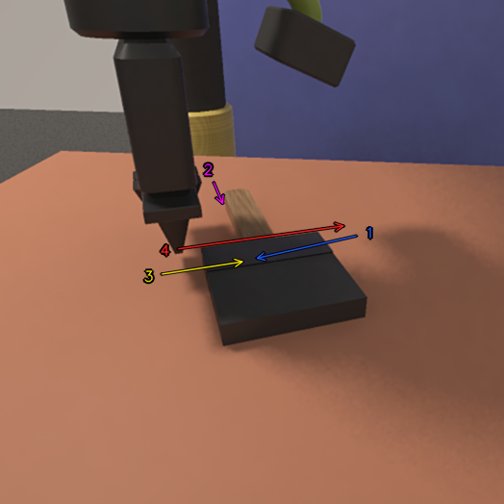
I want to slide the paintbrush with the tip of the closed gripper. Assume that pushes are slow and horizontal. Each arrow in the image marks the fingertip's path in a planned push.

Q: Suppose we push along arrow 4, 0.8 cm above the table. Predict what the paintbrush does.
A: It slides, and turns clockwise by about 50° (seen from above).
